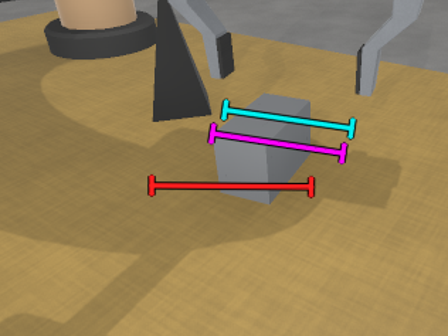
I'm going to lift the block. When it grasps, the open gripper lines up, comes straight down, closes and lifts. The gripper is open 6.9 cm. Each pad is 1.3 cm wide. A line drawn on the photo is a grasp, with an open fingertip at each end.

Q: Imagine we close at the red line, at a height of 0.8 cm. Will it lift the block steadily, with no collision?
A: No.
